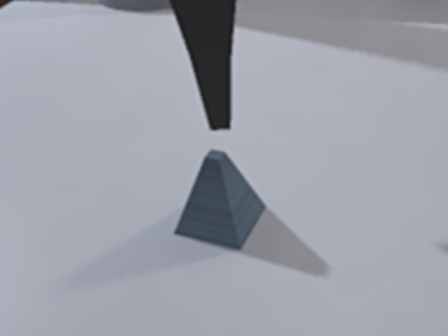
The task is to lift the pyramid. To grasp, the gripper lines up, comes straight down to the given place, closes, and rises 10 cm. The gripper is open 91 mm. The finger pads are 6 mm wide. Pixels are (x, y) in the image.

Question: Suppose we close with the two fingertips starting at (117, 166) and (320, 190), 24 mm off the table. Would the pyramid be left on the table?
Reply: No
